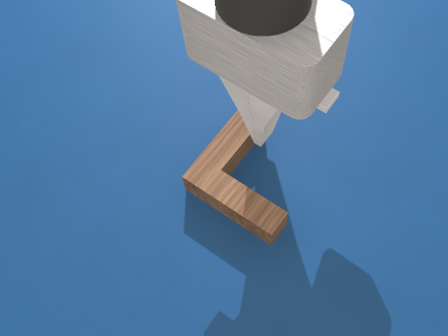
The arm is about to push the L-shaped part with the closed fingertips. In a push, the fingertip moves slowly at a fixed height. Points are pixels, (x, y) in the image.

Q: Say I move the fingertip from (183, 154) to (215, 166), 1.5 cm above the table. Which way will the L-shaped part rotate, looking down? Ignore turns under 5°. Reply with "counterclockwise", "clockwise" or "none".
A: none

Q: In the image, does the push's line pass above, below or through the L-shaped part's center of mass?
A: Through it

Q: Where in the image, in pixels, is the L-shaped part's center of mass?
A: (234, 175)

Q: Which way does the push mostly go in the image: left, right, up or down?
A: right
